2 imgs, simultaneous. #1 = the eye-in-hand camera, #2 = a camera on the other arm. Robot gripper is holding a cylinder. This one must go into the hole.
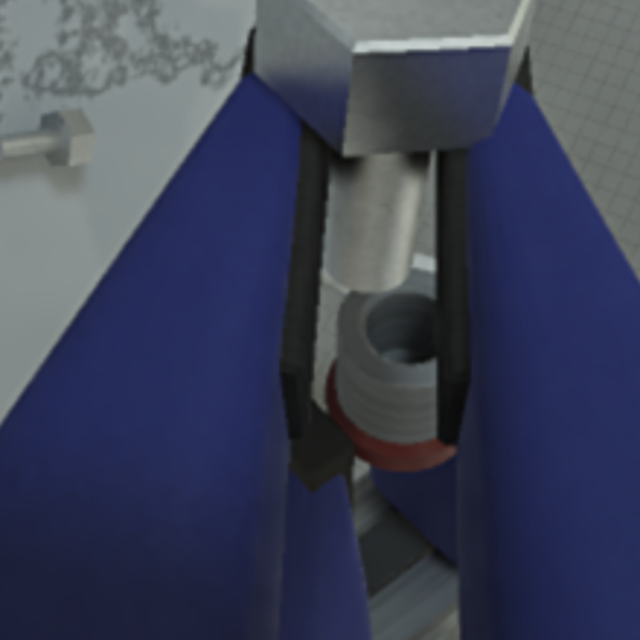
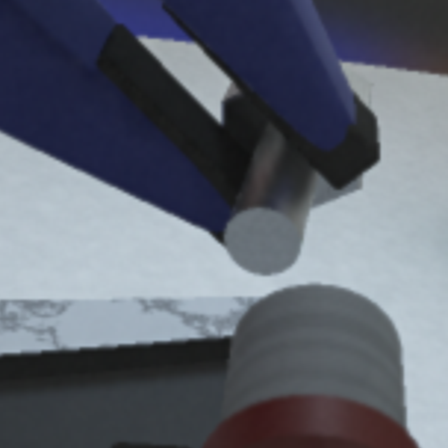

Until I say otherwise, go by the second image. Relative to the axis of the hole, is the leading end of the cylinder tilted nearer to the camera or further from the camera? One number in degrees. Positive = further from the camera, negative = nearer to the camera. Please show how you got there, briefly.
Leading end at (262,242)
20 mm back along its center line: (286,164)
If it were straight, that would be at (273,160)
The difference has a component of 2.2 px further from the camera
At about 6.69 px/mm, that's 2.2 / 6.69 = 0.3 mm
Its back end leans asin(0.3 / 20) = 1° that way, so its leading end points nearer to the camera
=> -1
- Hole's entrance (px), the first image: (409,323)
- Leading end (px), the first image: (367,257)
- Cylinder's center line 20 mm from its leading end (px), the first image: (385,115)
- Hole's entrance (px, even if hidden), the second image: (316,351)
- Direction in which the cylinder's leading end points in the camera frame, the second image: [-0.02, 0.50, -0.87]
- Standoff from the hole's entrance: 20.1 mm
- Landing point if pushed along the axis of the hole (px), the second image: (248,351)
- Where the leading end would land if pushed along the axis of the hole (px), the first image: (363,352)
